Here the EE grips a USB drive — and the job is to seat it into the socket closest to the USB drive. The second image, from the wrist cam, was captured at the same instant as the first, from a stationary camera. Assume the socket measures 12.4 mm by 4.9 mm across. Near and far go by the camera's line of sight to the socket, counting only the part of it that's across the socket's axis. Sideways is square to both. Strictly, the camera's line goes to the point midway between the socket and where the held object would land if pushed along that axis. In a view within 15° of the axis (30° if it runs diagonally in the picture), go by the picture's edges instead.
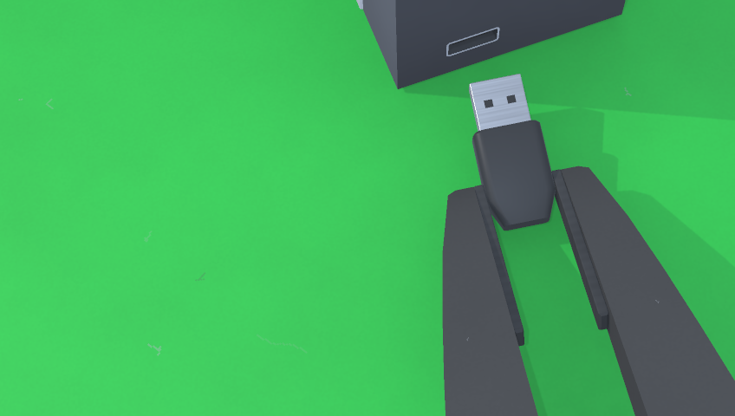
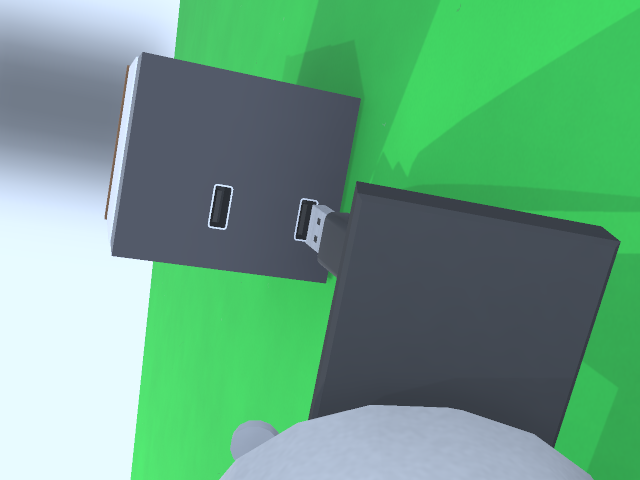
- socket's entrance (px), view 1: (472, 41)
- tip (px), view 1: (494, 81)
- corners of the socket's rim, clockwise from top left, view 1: (448, 44), (497, 28), (496, 39), (448, 55)
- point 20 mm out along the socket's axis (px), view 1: (505, 111)
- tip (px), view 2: (315, 224)
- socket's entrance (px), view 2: (306, 220)
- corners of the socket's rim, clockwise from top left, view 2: (302, 199), (317, 201), (309, 240), (295, 238)
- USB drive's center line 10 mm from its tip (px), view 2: (330, 235)
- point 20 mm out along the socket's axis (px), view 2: (324, 230)
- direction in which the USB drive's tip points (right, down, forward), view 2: [-0.43, -0.34, 0.83]
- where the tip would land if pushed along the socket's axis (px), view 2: (304, 218)
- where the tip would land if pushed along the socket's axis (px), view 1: (474, 39)
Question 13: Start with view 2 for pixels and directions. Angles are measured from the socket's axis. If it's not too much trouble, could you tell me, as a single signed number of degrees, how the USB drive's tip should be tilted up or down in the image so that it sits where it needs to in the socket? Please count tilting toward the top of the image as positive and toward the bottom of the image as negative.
-5°
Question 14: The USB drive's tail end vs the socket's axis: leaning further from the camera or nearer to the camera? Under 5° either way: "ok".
further
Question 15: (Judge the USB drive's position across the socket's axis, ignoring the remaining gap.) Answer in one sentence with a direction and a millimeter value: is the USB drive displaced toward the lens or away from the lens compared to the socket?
It is displaced 0.7 mm toward the lens.
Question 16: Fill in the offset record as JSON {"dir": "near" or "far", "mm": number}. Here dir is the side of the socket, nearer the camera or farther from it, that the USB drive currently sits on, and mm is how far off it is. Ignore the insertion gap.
{"dir": "near", "mm": 0.7}
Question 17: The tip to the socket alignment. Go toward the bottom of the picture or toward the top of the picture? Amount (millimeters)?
down, 0.3 mm
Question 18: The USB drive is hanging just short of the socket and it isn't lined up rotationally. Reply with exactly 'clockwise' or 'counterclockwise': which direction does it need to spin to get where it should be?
clockwise
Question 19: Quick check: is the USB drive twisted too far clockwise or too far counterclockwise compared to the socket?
counterclockwise
